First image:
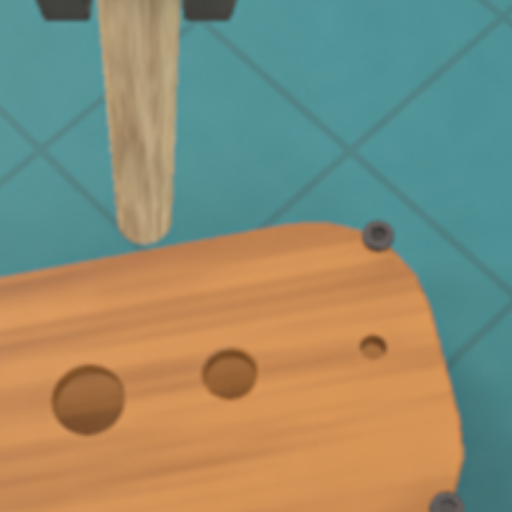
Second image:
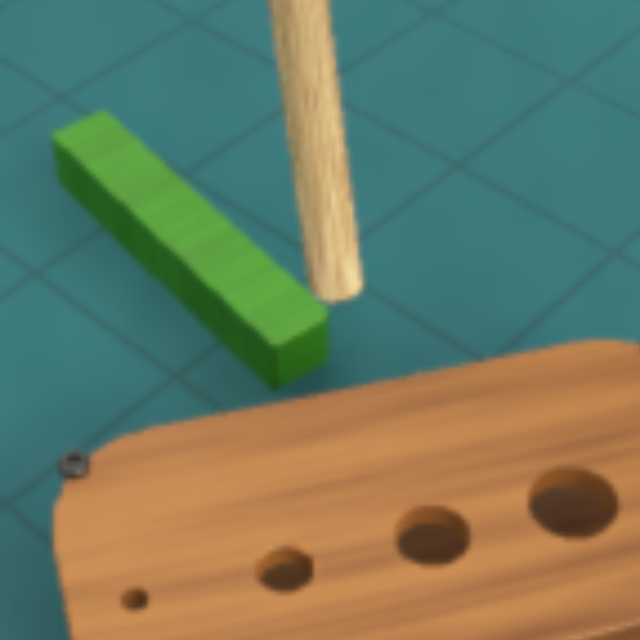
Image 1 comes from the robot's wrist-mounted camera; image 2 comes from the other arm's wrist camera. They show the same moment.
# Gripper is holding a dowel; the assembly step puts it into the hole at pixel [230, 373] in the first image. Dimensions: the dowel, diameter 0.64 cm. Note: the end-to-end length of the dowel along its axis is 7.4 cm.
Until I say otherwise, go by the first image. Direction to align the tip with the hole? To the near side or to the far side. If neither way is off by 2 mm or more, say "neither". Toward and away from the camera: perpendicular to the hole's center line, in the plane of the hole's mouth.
neither
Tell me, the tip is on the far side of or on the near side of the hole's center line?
Far side
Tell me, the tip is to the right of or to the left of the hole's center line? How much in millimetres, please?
8 mm left
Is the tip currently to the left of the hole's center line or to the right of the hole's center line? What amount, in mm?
8 mm left
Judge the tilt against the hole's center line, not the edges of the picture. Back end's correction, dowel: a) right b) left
b
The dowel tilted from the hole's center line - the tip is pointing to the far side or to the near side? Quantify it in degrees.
8° to the far side
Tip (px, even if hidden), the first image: (144, 220)
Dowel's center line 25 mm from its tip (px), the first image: (142, 145)
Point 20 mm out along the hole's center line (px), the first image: (225, 328)
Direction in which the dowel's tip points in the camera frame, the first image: [0.00, 0.24, 0.97]
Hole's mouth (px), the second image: (285, 567)
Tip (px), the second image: (336, 290)
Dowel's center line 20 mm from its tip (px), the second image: (317, 151)
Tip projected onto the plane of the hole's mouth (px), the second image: (340, 564)
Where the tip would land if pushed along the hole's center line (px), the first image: (178, 373)
